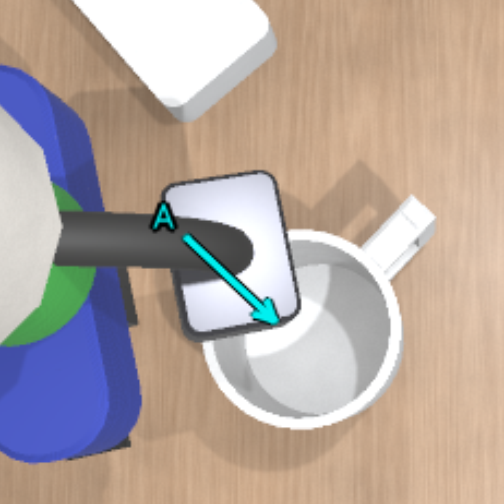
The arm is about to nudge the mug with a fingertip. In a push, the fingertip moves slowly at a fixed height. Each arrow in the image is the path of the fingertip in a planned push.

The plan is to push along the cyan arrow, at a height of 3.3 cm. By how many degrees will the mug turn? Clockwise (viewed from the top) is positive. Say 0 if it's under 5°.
-39
